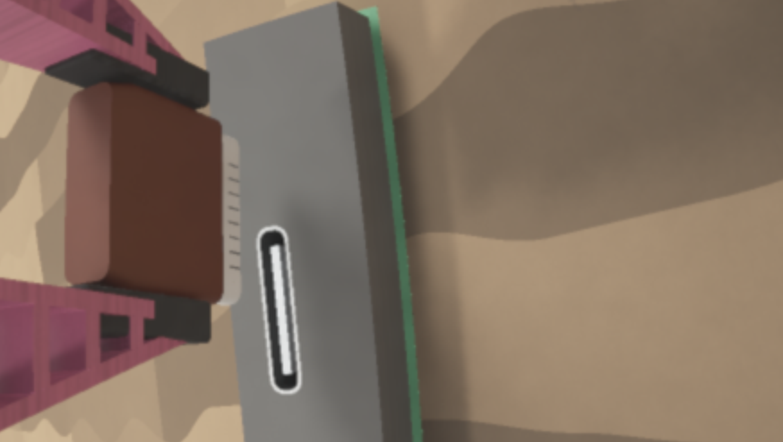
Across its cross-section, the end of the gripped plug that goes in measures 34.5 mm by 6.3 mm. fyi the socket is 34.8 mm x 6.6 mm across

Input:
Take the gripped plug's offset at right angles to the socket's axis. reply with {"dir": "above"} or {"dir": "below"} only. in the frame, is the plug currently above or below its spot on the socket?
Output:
{"dir": "above"}
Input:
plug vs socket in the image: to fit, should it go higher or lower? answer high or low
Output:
low
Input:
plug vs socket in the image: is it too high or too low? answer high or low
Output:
high
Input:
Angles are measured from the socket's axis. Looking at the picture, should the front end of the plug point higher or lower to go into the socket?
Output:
higher
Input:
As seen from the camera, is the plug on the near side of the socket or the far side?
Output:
far
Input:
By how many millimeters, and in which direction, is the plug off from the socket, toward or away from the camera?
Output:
2.0 mm away from the camera
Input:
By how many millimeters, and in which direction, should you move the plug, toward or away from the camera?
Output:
2.0 mm toward the camera
